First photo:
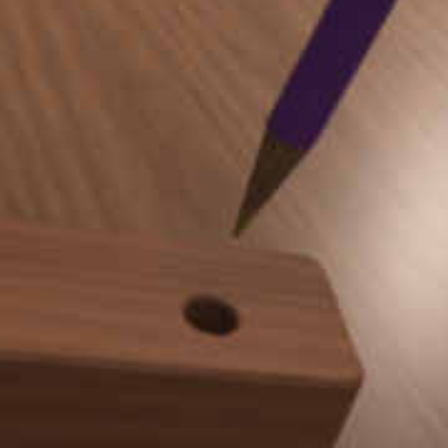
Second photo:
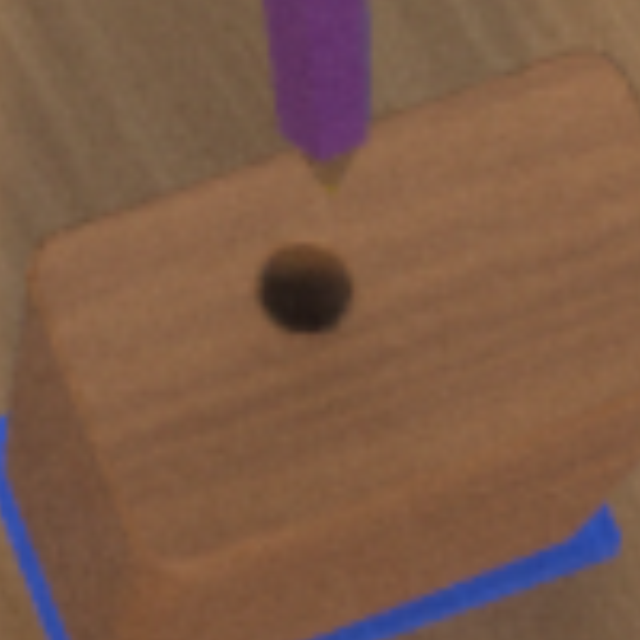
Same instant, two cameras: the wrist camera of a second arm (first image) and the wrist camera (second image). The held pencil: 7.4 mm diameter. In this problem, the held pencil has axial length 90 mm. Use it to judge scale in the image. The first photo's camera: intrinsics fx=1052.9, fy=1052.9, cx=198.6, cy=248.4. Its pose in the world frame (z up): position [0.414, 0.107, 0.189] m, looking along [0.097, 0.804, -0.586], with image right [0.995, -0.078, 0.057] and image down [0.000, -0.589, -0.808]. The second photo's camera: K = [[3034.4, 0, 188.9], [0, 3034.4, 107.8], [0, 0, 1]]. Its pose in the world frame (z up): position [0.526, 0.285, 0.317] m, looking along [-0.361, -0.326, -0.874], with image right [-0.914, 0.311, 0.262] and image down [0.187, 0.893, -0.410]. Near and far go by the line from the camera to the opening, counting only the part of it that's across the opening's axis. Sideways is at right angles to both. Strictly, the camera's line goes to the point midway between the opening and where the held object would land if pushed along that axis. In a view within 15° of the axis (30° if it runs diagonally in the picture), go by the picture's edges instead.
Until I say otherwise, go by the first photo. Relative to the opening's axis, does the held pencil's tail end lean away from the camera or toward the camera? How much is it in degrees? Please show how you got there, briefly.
If it were straight, the held pencil would be seen about 58° from end-on
It's seen about 58° from end-on
Its tail end leans 58 - 58 = 0°
Final answer: 0°
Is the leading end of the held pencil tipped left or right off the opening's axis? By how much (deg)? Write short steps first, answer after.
Leading end at (235, 235)
30 mm back along its center line: (342, 38)
If it were straight, that would be at (303, 22)
The difference has a component of 42.0 px right
At about 8.79 px/mm, that's 42.0 / 8.79 = 4.8 mm
Its tail end leans asin(4.8 / 30) = 9° that way, so its leading end points left
Final answer: left, 9°
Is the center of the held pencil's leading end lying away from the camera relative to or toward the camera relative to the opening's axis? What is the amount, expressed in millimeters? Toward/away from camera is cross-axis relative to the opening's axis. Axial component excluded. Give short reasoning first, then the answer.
The first photo: leading end at (235, 235), opening at (211, 315)
The second photo: leading end at (332, 190), opening at (305, 286)
Let g be the gap along the axis, d the offset away from the first photo's camera, and s the offset to the right in the first photo
s ≈ -0.2 mm
In the first photo it looks 10.7 mm out along the axis: 0.8 g + 0.59 d = 10.7
In the second photo it looks 7.7 mm out along the axis: 0.33 g - 0.86 d - 0.39 s = 7.7
Solving: g = 15.5 mm, d = -2.9 mm
Final answer: toward, 2.9 mm
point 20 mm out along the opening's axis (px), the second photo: (338, 206)
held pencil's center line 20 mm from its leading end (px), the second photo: (324, 98)
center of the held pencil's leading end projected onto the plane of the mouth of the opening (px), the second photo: (307, 252)
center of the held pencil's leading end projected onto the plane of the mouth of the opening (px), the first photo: (205, 326)
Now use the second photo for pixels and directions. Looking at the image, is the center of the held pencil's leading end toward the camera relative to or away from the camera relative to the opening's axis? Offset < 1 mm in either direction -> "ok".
away
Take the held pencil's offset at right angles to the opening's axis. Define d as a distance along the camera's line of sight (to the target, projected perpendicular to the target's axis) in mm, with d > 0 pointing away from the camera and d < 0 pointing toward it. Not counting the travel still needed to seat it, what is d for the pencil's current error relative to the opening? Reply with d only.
2.7
